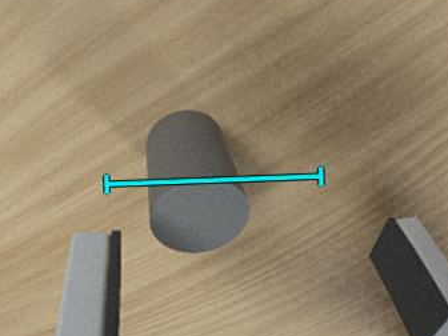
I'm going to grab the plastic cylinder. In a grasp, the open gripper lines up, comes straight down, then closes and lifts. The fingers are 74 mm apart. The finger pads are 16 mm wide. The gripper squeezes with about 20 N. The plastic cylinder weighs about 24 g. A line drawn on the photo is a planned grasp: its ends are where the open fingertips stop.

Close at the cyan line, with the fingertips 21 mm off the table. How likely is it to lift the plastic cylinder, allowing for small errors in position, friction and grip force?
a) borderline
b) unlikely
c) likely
c
